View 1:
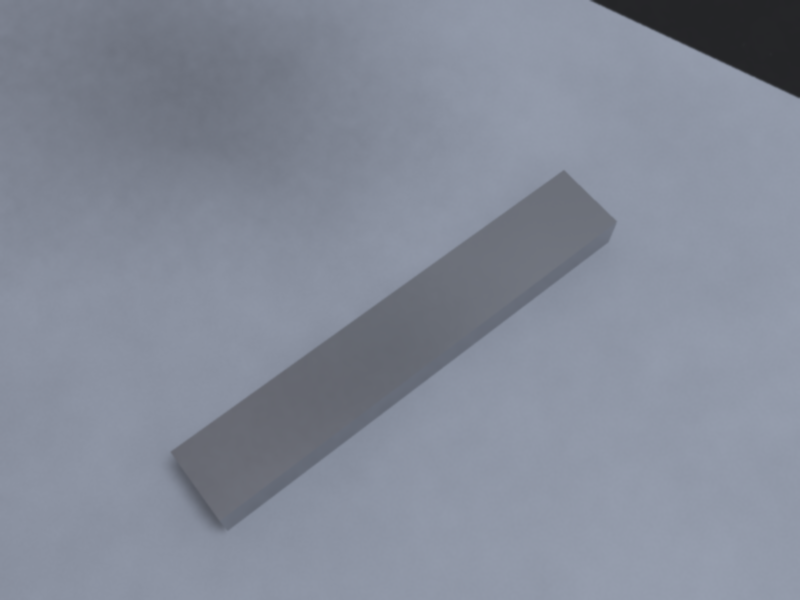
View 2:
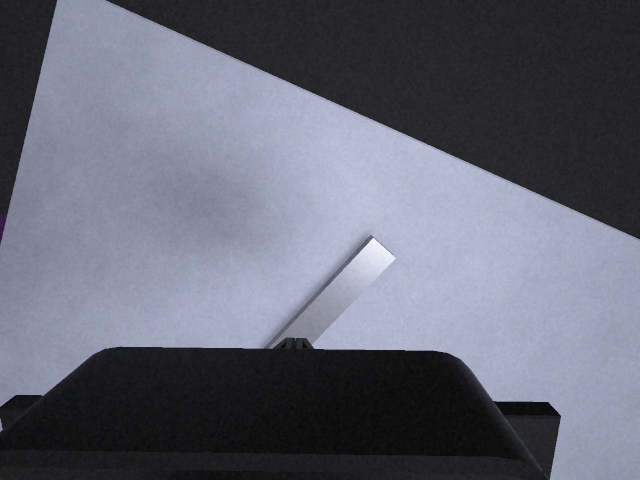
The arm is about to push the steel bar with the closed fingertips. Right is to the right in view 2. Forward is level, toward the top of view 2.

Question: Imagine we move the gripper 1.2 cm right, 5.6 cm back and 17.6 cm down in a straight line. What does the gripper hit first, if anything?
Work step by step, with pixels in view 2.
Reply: Path of the gripper's tip: (295, 342) to (324, 302)
Height above the table: 20.1 cm to 2.5 cm
Nothing is in the way.
Answer: Nothing
